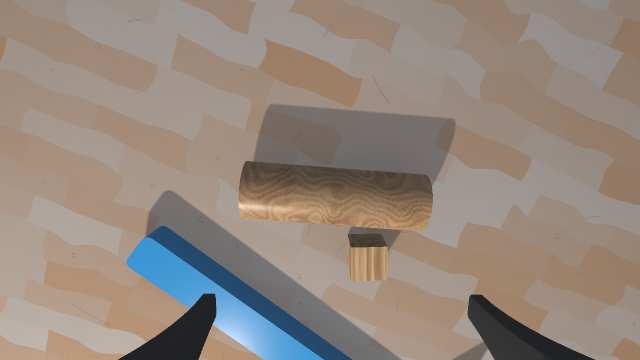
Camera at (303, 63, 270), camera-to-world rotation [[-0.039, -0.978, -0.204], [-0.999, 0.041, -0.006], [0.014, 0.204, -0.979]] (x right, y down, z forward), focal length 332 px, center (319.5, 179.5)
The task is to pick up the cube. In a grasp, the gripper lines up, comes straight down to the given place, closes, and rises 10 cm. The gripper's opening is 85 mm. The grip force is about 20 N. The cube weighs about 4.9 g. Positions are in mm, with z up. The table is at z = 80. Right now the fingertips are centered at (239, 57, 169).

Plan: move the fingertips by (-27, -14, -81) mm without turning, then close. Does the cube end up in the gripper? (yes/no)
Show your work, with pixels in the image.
Open fingertips: (284, 265) and (427, 266)
Their height above the table: 8 mm
Way in: clear.
The fingers overlap it by 12 mm from their tips.
Width at the pads: 20 mm
Once gripped, the pads press on it head-on.
Weight: about 4.9 g
Center of mass: (366, 256), 8 mm horizontally from the middle of where it's gripped
The pads can hold that.
Answer: yes
